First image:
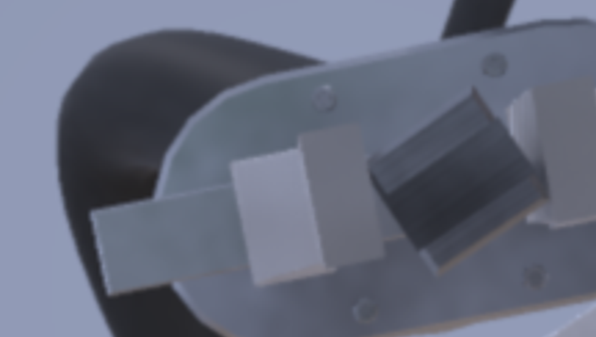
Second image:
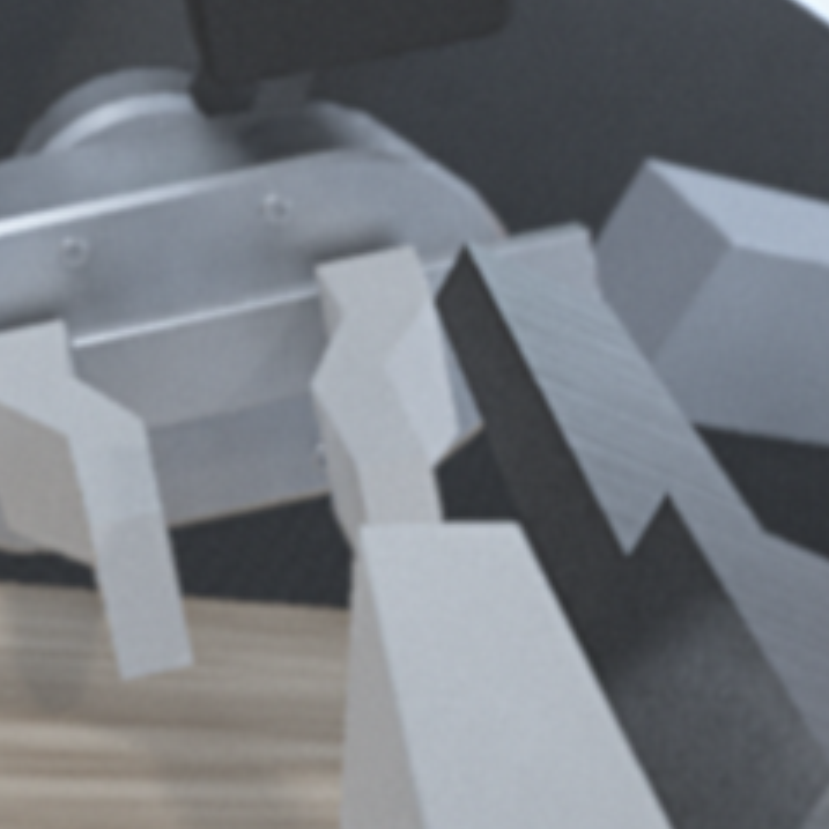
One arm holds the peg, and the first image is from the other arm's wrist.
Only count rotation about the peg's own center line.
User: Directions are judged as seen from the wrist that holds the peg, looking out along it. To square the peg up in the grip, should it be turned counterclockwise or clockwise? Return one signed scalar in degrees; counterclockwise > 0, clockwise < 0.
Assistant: 23.7

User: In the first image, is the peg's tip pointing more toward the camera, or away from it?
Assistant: toward

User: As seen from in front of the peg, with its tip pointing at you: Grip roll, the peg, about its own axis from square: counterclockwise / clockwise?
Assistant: counterclockwise
